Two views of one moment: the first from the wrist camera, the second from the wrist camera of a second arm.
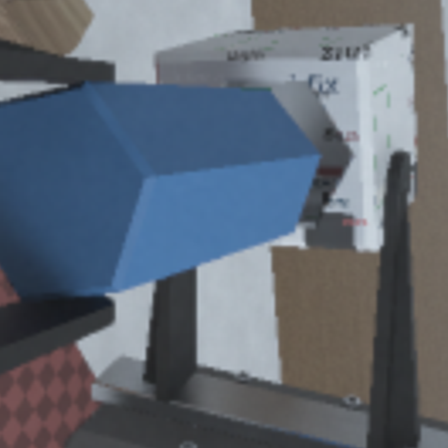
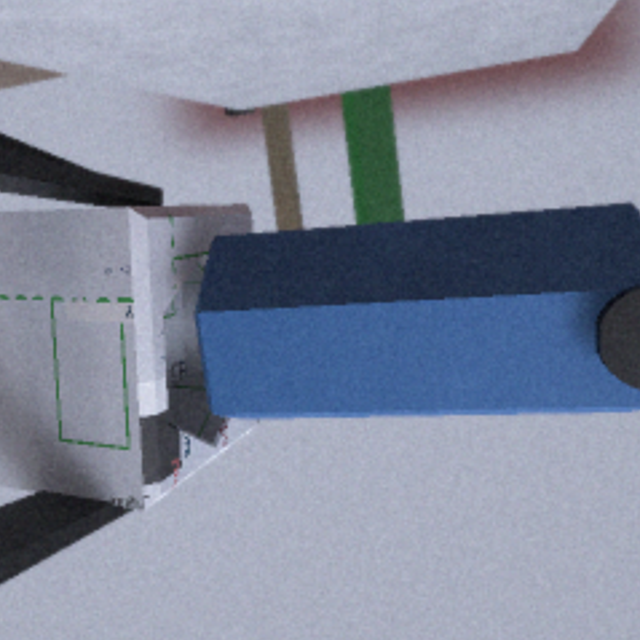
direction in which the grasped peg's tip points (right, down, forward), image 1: [0.44, 0.00, 0.90]
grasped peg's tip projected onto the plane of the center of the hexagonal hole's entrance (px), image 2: (205, 330)
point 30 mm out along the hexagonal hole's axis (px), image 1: (220, 186)
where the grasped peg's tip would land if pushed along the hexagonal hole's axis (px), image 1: (252, 162)
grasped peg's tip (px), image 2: (223, 331)
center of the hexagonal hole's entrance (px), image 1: (269, 153)

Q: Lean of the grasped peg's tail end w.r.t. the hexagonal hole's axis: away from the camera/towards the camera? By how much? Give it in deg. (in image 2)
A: 9.8 deg away

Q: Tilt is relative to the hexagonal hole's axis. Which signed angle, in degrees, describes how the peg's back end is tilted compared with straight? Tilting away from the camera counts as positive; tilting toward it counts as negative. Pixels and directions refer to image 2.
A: +9.8°
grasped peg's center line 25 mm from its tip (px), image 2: (350, 325)
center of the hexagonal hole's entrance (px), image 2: (211, 350)

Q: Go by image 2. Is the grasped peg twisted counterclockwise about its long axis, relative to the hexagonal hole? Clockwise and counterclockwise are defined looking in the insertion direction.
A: yes
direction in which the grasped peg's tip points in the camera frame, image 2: [-0.97, 0.06, 0.23]
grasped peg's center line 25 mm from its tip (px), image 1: (196, 174)

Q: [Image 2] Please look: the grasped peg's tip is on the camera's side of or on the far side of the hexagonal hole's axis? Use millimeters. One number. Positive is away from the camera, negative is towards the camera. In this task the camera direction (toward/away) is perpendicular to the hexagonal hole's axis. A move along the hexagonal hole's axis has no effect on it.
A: -3.3

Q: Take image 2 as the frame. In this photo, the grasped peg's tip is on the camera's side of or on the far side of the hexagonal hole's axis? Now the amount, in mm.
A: 3.3 mm to the camera's side
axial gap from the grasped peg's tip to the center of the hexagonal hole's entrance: 4.2 mm
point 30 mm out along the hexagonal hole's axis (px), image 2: (354, 358)
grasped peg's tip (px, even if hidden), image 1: (246, 167)

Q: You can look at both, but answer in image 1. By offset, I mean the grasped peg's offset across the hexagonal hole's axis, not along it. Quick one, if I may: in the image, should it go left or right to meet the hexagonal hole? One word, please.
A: right

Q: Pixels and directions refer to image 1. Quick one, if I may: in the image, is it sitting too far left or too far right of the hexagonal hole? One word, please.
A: left
